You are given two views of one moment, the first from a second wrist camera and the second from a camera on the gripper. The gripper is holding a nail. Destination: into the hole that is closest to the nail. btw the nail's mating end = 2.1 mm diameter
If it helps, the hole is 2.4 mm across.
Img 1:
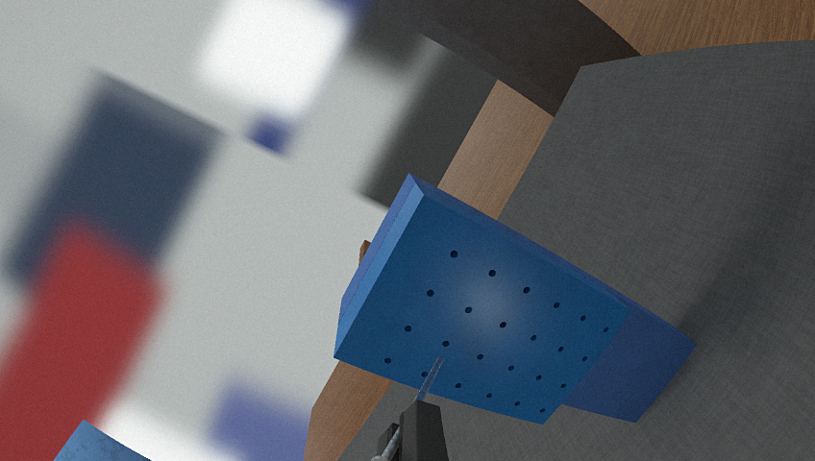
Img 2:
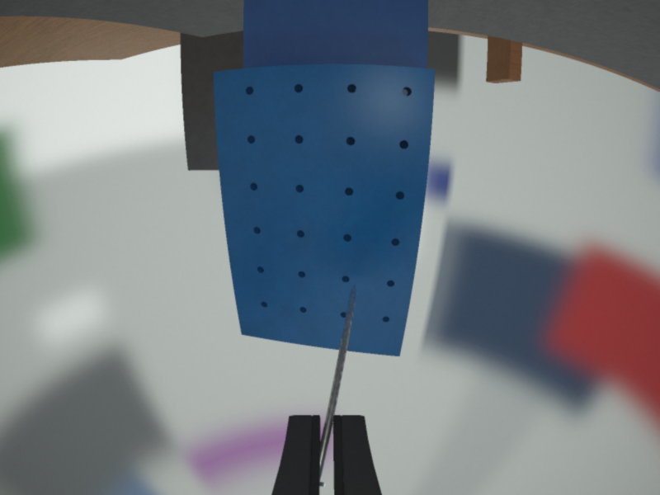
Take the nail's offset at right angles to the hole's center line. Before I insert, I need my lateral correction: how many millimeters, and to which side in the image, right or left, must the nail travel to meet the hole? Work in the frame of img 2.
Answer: 3.2 mm, left

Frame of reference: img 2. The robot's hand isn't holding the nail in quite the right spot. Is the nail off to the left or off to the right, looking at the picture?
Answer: It's off to the right.

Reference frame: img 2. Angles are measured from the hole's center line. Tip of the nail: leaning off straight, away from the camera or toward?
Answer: Toward

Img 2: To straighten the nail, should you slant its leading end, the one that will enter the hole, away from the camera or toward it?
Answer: away

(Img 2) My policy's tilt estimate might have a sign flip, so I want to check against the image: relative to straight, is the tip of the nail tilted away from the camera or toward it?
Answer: The tip is tilted toward the camera.
